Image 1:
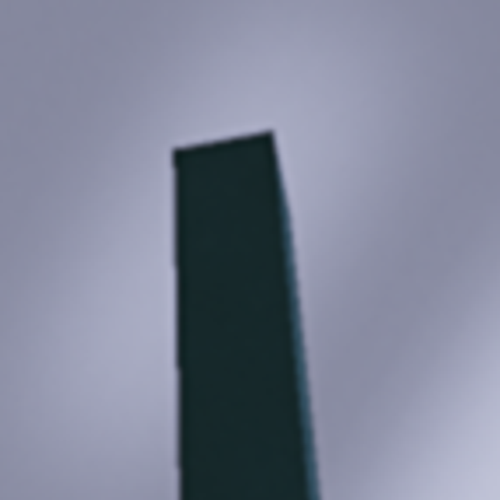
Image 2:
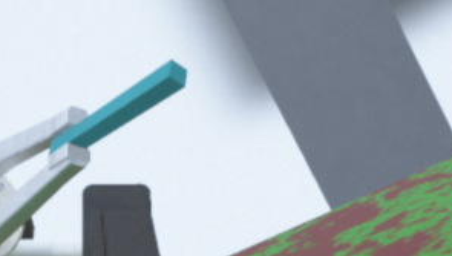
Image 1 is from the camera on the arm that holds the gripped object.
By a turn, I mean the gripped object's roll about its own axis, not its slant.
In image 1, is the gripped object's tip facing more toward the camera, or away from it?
away
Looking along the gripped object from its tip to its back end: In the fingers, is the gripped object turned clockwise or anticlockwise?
clockwise
